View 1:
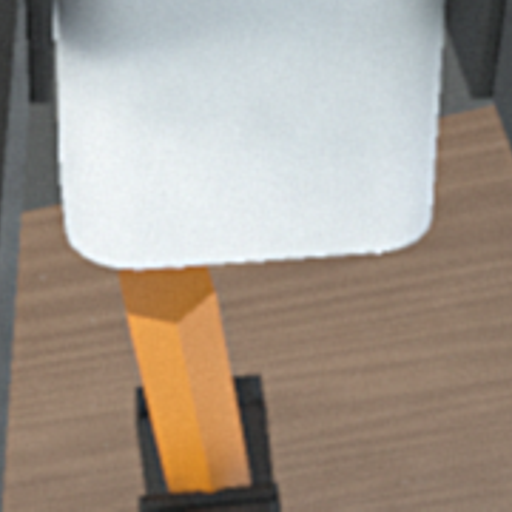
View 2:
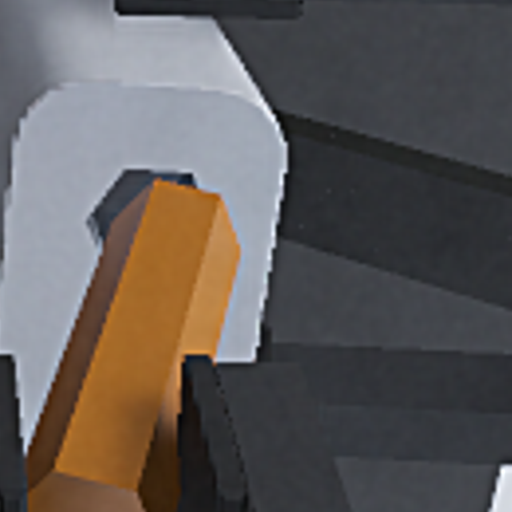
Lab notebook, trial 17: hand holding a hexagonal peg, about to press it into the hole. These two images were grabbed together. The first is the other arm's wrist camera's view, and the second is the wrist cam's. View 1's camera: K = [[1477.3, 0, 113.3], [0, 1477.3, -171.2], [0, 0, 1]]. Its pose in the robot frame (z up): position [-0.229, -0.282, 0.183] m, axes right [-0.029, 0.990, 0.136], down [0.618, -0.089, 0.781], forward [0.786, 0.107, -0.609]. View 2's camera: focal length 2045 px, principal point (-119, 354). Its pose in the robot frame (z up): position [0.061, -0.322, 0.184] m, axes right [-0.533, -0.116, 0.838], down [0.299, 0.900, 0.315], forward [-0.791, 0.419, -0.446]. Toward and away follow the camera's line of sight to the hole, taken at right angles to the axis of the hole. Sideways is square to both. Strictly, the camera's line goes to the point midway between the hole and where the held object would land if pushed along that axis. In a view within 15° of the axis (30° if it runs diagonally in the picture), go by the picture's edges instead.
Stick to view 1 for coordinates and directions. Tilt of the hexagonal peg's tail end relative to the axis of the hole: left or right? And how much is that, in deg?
Right, 7.3 degrees

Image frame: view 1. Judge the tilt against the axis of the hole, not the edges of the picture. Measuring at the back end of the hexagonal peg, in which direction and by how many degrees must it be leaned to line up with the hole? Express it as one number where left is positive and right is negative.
+7.3°
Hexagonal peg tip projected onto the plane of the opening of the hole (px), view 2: (162, 200)

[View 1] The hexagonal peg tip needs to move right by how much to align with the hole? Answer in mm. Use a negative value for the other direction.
2

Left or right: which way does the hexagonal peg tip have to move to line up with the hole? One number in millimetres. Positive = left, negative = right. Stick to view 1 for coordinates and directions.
-2
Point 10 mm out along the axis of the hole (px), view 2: (166, 268)
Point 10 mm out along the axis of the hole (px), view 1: (187, 285)
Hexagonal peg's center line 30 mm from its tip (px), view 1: (201, 450)
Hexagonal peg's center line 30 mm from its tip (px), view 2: (112, 440)
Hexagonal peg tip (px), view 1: (165, 282)
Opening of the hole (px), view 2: (151, 225)
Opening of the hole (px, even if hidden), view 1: (187, 201)
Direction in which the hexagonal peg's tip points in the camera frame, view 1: [-0.16, -0.81, -0.57]
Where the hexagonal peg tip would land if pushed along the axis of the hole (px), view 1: (165, 206)
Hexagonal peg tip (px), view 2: (177, 236)

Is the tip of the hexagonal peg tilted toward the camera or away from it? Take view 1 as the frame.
toward

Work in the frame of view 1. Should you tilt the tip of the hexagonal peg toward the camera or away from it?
away
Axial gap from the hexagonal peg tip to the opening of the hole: 9 mm

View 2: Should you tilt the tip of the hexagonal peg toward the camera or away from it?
away

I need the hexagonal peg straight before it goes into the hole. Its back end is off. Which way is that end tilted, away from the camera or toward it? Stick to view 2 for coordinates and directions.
Away from the camera.
